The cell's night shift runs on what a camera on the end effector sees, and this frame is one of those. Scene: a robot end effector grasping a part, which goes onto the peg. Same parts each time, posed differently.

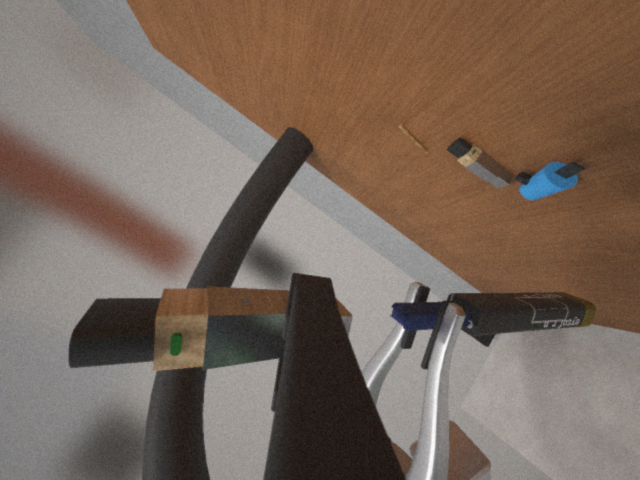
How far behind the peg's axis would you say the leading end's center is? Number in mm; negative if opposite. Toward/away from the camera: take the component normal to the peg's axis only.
0
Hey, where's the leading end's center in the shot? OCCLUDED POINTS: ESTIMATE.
(339, 318)

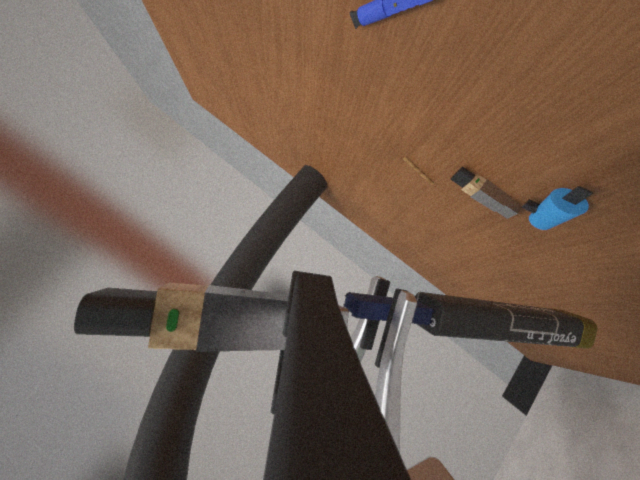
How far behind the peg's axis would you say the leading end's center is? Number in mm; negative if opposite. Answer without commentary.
-2
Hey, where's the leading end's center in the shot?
(338, 322)

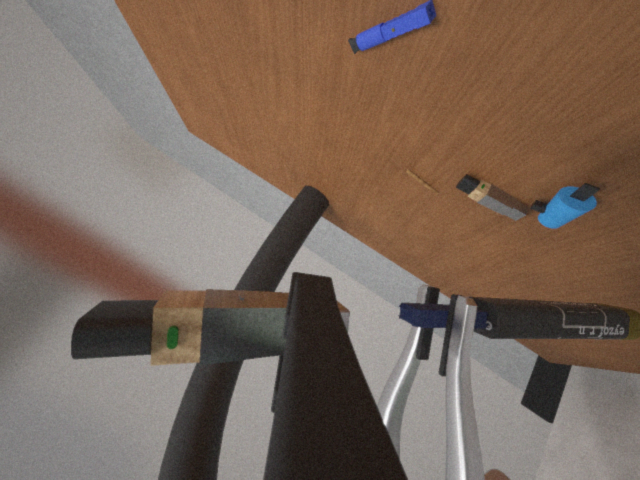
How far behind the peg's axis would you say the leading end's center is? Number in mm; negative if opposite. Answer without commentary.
3
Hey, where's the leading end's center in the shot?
(339, 319)

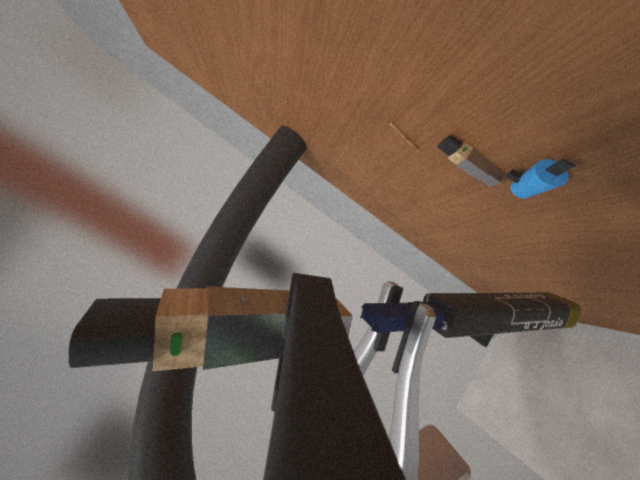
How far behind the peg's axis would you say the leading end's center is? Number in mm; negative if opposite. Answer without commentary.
0
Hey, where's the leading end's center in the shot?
(339, 318)

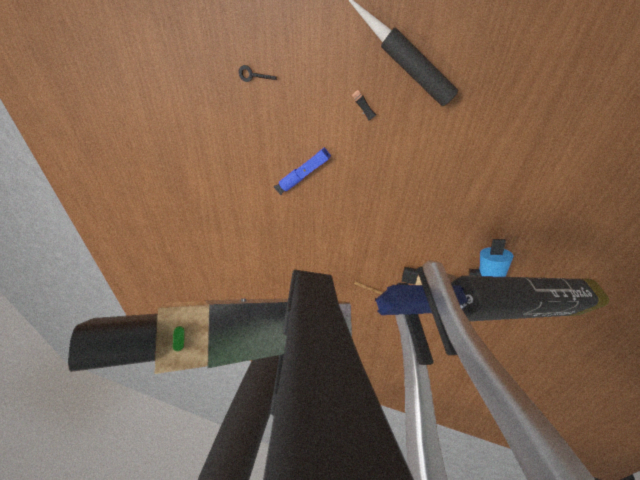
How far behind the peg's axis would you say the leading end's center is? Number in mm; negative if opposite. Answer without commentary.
13
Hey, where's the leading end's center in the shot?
(339, 317)

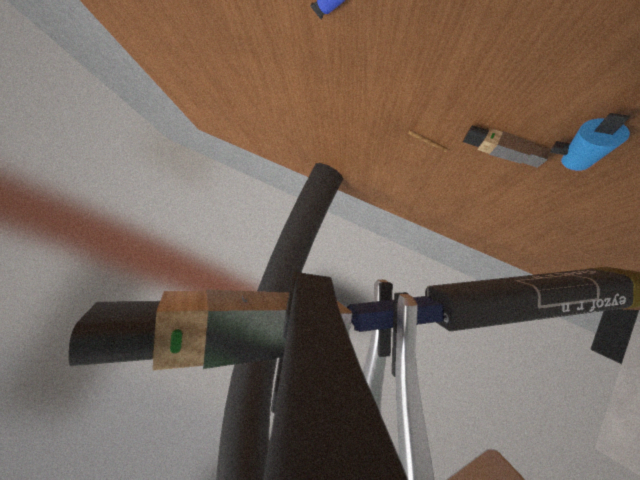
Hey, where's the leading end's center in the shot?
(339, 319)

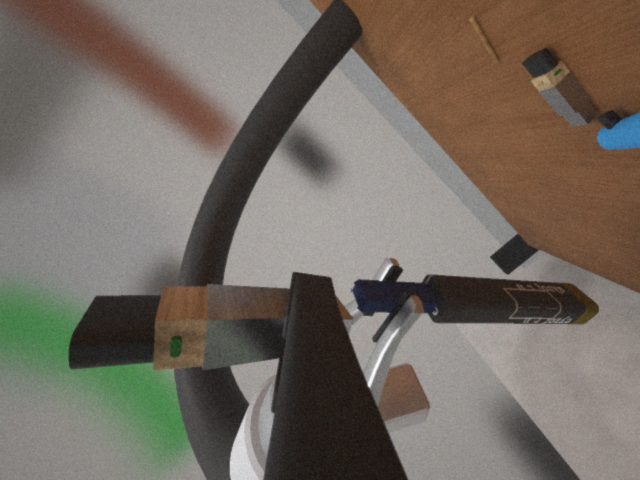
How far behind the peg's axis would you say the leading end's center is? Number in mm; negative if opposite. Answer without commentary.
-2
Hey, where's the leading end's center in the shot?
(339, 318)

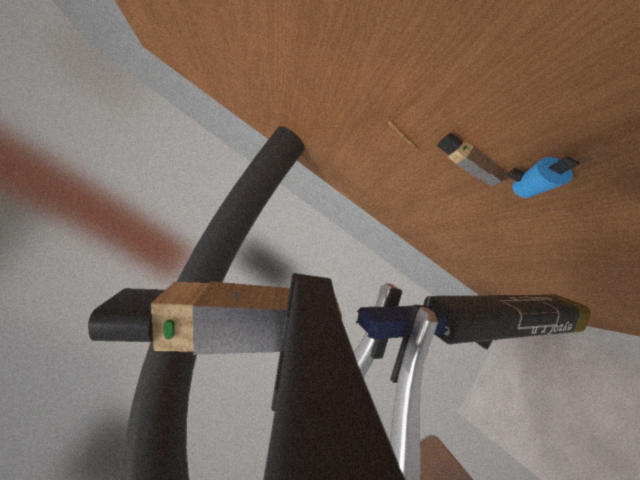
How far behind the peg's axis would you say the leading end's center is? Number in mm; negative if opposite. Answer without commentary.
3
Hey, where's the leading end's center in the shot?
(337, 319)
